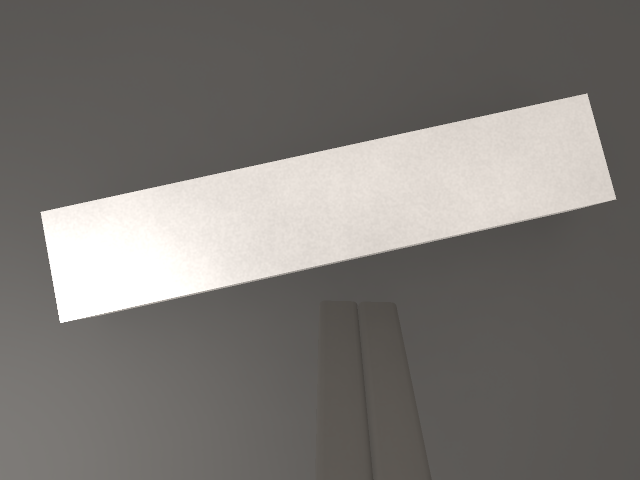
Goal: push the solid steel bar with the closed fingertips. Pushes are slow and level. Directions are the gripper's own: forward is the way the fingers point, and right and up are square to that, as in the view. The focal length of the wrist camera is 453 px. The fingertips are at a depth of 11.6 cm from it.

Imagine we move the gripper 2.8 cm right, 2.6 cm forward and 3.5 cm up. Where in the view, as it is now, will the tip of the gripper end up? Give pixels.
(466, 162)

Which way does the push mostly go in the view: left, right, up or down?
up

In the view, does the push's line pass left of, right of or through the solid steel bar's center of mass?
Right of it

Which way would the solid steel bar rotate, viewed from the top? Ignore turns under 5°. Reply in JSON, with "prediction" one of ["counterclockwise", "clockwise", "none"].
{"prediction": "counterclockwise"}
